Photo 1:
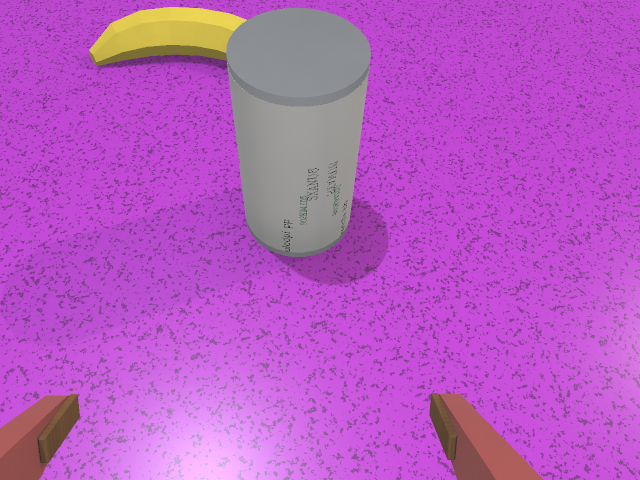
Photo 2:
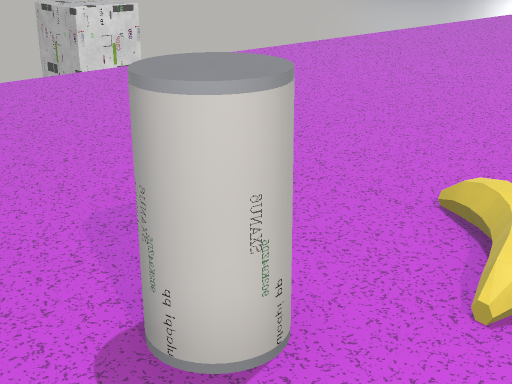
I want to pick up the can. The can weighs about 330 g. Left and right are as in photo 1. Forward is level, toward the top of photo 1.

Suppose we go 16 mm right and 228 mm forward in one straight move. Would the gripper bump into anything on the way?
No.
